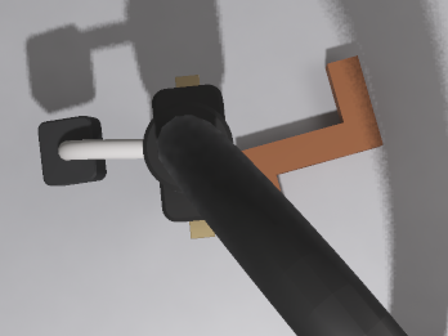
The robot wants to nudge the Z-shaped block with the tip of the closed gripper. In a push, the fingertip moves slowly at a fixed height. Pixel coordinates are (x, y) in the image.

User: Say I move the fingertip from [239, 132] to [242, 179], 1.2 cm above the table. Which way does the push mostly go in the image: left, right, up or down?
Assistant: down

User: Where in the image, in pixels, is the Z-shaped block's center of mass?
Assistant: [309, 149]

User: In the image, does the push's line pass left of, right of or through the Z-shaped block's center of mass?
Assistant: Left of it

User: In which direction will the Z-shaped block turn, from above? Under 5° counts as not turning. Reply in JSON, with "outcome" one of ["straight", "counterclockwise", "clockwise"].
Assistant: {"outcome": "counterclockwise"}
